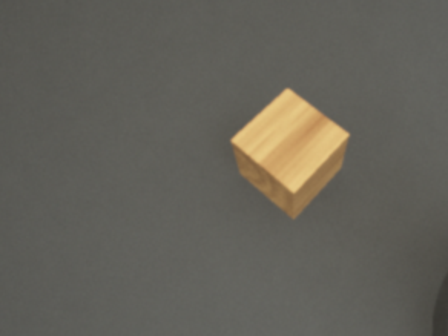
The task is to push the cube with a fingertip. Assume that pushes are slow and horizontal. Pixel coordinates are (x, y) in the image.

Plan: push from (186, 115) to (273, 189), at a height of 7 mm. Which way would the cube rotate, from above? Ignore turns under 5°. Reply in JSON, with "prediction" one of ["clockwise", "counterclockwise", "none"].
{"prediction": "counterclockwise"}
